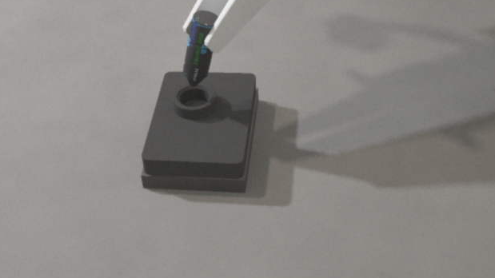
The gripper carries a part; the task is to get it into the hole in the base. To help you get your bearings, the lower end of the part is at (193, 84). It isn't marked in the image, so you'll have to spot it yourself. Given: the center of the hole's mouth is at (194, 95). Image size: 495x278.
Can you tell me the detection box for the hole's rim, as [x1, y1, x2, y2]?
[179, 86, 209, 105]

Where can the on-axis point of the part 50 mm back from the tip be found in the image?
(205, 22)

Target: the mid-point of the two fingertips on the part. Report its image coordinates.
(199, 41)

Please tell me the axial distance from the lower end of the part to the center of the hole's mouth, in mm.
10.5 mm

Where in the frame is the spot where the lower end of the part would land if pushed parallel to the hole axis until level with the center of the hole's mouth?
(194, 95)

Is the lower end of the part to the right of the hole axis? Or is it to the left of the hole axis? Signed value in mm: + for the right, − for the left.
0.0

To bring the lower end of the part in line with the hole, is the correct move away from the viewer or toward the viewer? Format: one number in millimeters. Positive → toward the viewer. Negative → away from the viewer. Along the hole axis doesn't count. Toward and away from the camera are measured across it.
-0.3
